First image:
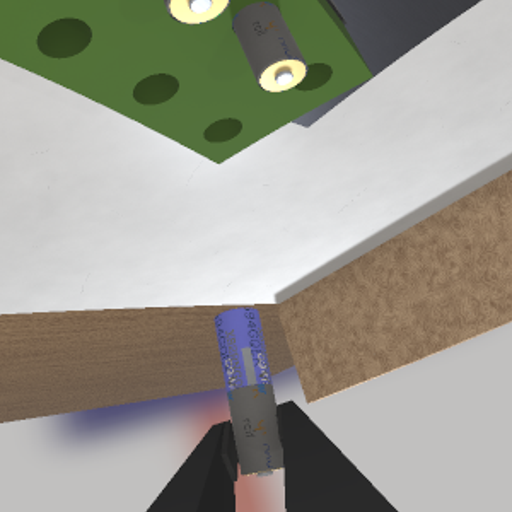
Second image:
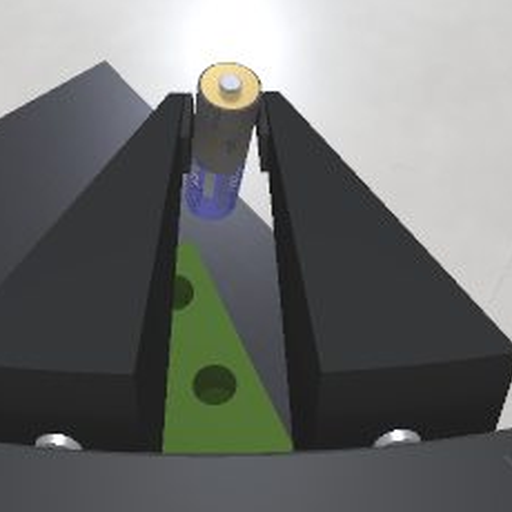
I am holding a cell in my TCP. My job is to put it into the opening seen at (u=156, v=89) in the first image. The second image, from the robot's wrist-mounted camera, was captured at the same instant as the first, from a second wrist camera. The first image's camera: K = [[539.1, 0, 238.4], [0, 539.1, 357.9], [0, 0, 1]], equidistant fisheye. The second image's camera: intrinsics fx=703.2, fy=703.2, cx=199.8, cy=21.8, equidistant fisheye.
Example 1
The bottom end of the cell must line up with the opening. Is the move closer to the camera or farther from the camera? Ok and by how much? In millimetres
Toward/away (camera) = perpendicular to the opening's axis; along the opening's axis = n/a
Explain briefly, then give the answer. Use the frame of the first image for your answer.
The first image: leading end at (236, 314), opening at (156, 89)
The second image: leading end at (210, 198), opening at (214, 384)
Let g be the gap along the axis, d the offset away from the first image's camera, and s the offset to the right in the first image
s ≈ 3.3 mm
In the first image it looks 73.4 mm out along the axis: 0.76 g + 0.65 d - 0.01 s = 73.4
In the second image it looks 51.1 mm out along the axis: 0.3 g + 0.94 d + 0.16 s = 51.1
Solving: g = 69.6 mm, d = 31.6 mm
So: Closer, 31.6 mm

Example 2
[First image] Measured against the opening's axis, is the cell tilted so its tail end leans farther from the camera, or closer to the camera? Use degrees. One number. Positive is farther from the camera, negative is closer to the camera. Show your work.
If it were straight, the cell would be seen about 75° from end-on
It's seen about 73° from end-on
Its tail end leans 75 - 73 = 2° closer to the camera, so its leading end points farther from the camera
So: -2

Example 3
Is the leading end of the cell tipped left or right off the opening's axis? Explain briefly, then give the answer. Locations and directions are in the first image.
Leading end at (236, 314)
50 mm back along its center line: (264, 471)
If it were straight, that would be at (282, 467)
The difference has a component of 18.7 px left
At about 3.3 px/mm, that's 18.7 / 3.3 = 5.7 mm
Its tail end leans asin(5.7 / 50) = 7° that way, so its leading end points right
So: Right
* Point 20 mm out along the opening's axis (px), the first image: (170, 137)
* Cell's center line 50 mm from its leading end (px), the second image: (230, 85)
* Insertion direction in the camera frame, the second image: [0.04, 0.73, 0.68]
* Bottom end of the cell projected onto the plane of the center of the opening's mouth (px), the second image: (215, 302)
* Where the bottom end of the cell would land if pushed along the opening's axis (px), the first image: (181, 139)
